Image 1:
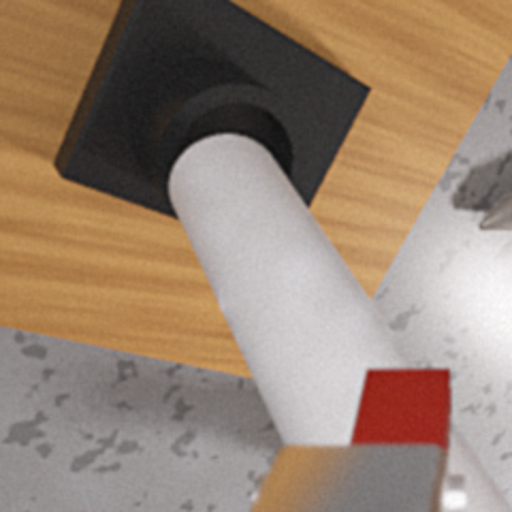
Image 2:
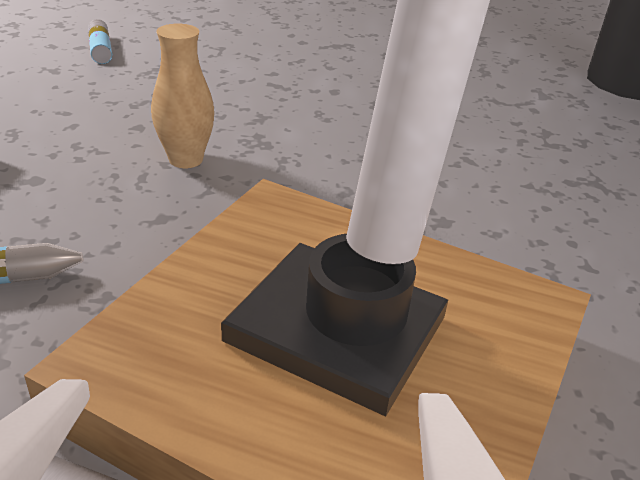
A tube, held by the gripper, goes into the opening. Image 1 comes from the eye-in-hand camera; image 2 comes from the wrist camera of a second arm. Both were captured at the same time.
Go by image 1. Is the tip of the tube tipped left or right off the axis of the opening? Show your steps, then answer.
Tip at (226, 186)
50 mm back along its center line: (301, 317)
If it were straight, that would be at (328, 294)
The difference has a component of 29.7 px left
At about 5.35 px/mm, that's 29.7 / 5.35 = 5.6 mm
Its tail end leans asin(5.6 / 50) = 6° that way, so its tip points right
Answer: Right

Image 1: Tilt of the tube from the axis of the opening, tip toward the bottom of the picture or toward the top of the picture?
Up

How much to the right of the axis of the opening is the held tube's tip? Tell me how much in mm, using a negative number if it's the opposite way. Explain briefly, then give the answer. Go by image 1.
Tip at (226, 186), opening at (236, 163)
Gap along the axis ≈ 8.5 mm
Pushed straight in, it lands at (212, 172)
Its miss has a component of 25.5 px left
Scale that way ≈ 4.3 px/mm
Offset = 25.5 / 4.3 = 5.9 mm
Answer: -5.9
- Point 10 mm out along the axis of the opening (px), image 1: (253, 180)
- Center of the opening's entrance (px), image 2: (362, 264)
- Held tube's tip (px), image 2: (382, 242)
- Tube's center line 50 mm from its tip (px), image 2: (418, 100)
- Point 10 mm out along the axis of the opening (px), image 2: (365, 241)
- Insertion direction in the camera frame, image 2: [-0.06, 0.80, 0.60]
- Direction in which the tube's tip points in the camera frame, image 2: [-0.16, 0.84, 0.53]
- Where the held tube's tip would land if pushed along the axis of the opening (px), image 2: (379, 262)

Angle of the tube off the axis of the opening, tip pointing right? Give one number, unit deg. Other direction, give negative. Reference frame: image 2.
-5
